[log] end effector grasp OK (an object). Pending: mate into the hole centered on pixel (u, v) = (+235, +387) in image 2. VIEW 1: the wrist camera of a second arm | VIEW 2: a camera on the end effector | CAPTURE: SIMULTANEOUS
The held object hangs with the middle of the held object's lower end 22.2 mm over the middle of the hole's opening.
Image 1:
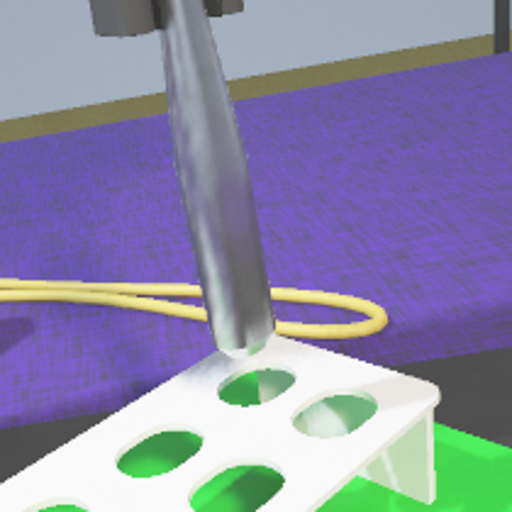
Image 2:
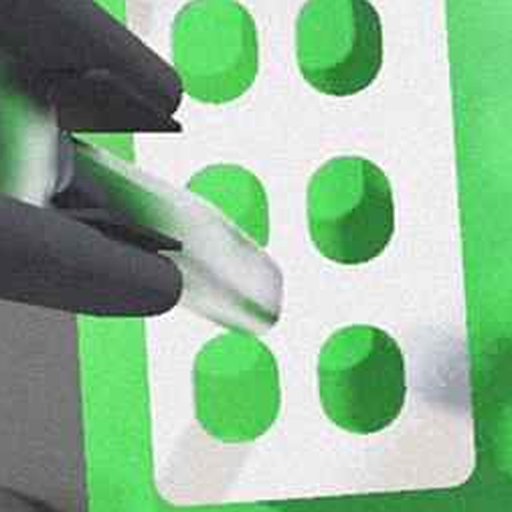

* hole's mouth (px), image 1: (334, 411)
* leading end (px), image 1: (247, 348)
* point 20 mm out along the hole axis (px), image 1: (327, 340)
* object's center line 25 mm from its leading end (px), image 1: (228, 250)
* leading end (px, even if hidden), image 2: (256, 296)
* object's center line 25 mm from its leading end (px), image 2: (219, 272)
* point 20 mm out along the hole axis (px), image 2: (204, 383)
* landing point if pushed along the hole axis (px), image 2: (285, 310)
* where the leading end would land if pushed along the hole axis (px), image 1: (259, 427)
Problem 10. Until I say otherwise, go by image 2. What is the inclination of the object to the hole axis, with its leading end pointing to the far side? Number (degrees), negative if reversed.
1.3
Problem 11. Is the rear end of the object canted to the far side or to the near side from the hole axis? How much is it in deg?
1.3 degrees to the near side
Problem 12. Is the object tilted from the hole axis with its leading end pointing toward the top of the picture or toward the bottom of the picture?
down
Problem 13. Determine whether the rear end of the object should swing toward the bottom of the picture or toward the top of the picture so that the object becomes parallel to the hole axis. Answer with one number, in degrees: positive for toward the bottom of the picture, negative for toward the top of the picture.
2.2
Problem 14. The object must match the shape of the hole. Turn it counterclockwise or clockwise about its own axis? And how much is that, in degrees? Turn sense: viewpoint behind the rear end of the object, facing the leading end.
5.5 degrees counterclockwise
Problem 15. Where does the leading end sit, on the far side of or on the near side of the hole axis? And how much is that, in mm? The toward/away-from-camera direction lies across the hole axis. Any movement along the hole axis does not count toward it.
5.3 mm to the near side
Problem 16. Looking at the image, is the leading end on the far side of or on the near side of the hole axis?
near side
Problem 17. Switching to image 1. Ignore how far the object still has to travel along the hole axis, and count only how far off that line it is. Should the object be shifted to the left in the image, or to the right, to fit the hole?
It should be shifted to the right.
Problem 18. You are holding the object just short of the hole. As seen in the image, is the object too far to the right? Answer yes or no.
No
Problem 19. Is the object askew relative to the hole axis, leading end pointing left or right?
right
